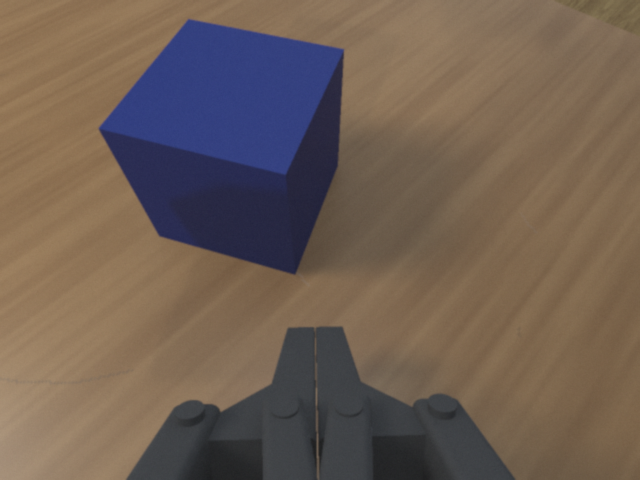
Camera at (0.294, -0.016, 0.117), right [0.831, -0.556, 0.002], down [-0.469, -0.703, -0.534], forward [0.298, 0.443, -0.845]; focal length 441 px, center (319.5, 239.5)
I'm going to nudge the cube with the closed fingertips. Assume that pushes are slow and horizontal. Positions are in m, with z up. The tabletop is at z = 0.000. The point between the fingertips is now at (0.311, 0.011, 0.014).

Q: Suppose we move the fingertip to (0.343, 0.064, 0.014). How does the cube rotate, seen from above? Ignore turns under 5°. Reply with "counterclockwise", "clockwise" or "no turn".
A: counterclockwise

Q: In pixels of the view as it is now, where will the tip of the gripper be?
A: (306, 159)

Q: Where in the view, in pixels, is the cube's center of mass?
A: (243, 151)

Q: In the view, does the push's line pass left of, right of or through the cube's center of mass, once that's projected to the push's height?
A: Right of it
